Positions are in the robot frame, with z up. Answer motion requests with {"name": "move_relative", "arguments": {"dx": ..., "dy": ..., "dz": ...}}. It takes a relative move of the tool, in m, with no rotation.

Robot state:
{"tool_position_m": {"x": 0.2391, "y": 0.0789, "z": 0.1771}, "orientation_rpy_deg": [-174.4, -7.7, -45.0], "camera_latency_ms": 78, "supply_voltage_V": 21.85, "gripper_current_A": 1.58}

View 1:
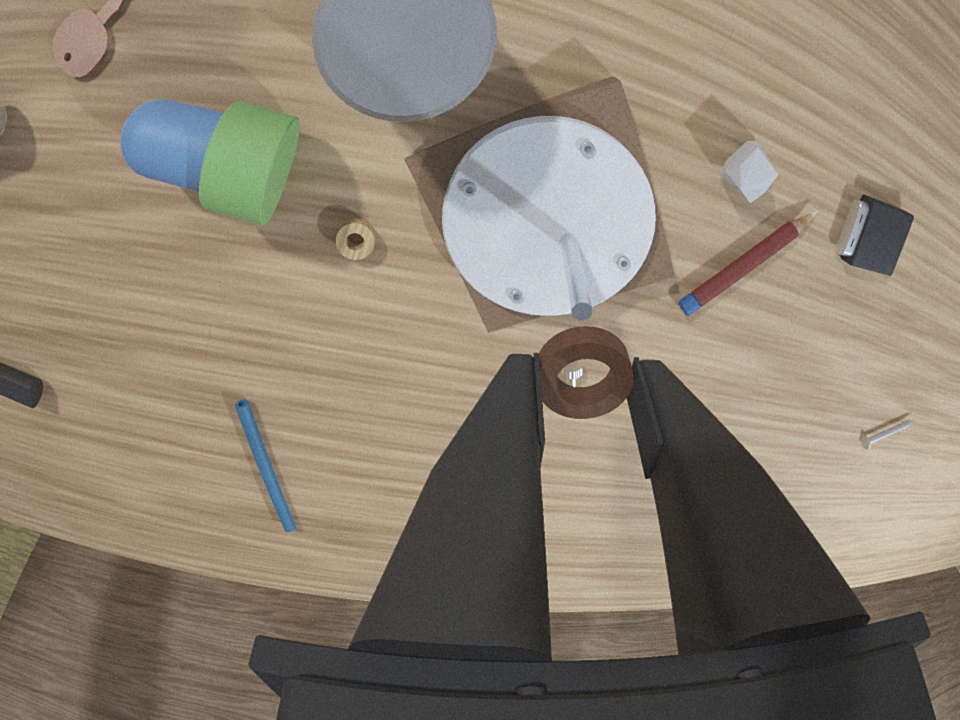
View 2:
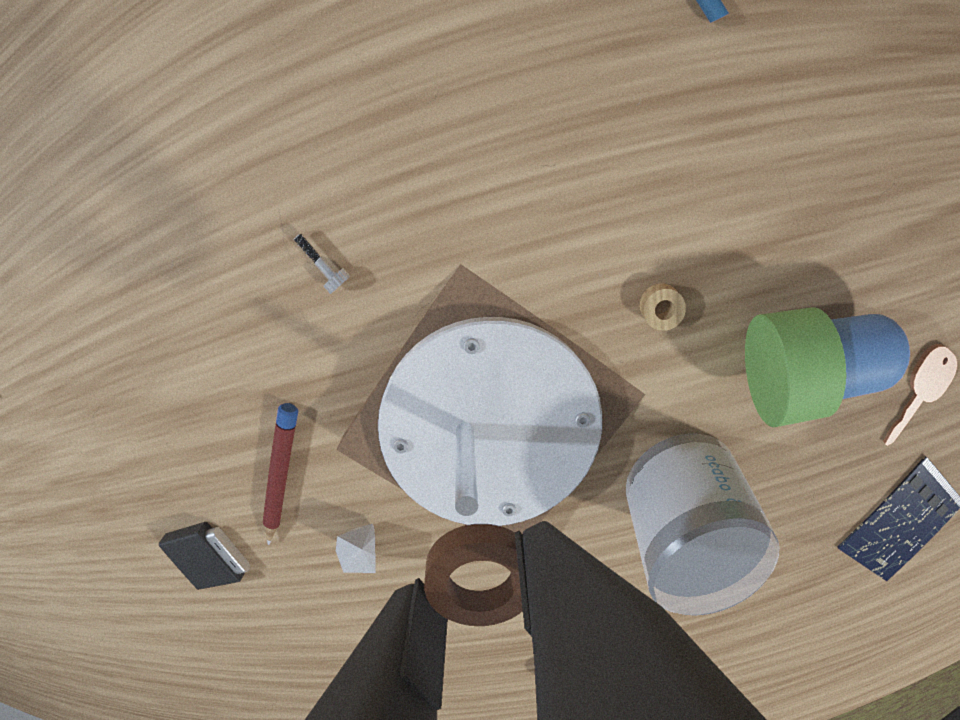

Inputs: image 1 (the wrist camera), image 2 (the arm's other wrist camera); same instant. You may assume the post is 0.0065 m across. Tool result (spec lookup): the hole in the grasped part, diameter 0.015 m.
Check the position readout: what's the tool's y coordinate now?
0.0789
